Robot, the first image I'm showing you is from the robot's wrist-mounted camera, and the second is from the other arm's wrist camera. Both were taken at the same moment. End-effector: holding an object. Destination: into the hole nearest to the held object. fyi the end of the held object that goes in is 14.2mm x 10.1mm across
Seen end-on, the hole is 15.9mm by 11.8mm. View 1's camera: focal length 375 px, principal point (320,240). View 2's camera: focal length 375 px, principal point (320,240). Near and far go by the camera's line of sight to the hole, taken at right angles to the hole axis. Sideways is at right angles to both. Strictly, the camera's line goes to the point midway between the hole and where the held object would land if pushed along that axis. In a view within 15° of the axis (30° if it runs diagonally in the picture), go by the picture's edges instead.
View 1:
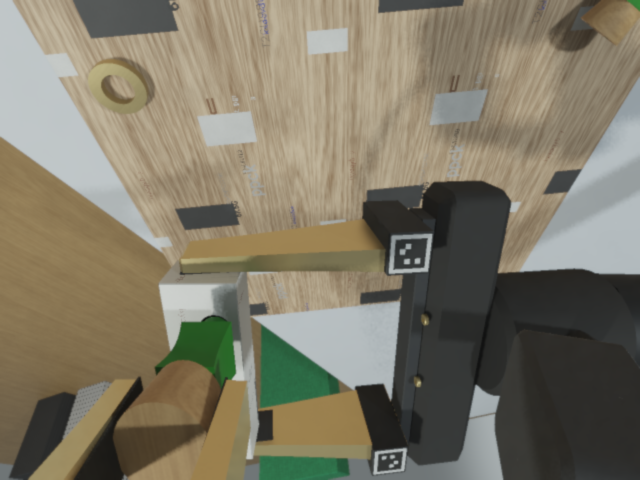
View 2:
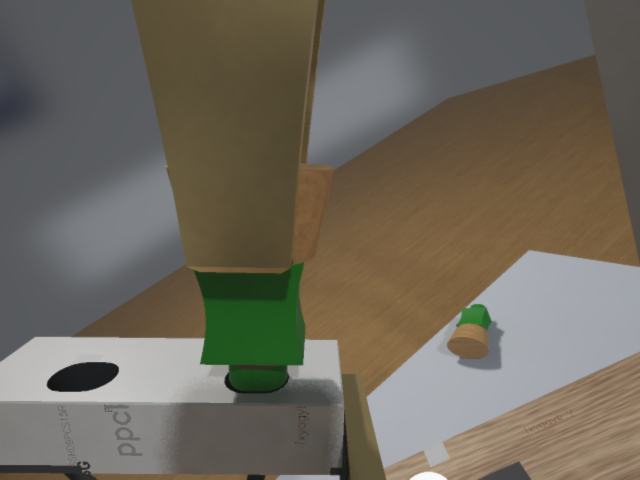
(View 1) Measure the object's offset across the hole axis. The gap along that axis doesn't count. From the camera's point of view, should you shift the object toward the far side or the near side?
The far side
